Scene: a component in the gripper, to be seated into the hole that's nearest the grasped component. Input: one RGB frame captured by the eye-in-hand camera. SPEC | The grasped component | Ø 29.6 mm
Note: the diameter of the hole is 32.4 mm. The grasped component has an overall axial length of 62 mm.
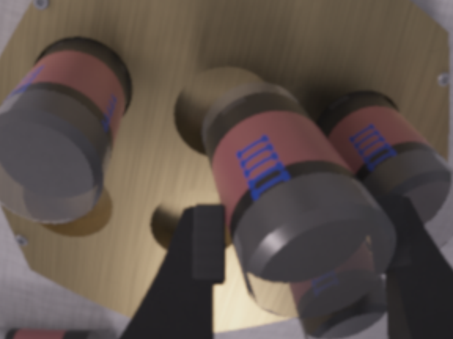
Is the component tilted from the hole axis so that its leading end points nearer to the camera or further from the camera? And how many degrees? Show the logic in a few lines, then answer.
If it were straight, the component would be seen about 28° from end-on
It's seen about 30° from end-on
Its rear end leans 30 - 28 = 2° further from the camera, so its leading end points nearer to the camera
=> 2 degrees nearer

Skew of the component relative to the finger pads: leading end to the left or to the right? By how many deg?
9 degrees left

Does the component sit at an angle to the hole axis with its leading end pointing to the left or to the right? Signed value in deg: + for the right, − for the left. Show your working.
Leading end at [252, 126]
50 mm back along its center line: [306, 233]
If it were straight, that would be at [285, 235]
The difference has a component of 21.5 px to the right
At about 5.03 px/mm, that's 21.5 / 5.03 = 4.3 mm
Its rear end leans asin(4.3 / 50) = 5° that way, so its leading end points to the left
=> -5

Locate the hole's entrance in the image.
[225, 115]

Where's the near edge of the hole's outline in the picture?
[213, 68]

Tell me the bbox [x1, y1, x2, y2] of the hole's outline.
[173, 67, 276, 159]

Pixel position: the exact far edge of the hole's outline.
[236, 157]

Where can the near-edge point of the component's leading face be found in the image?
[243, 88]

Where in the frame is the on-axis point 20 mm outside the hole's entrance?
[231, 146]

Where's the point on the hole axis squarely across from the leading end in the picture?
[228, 131]

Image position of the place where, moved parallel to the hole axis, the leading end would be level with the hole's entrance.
[247, 110]
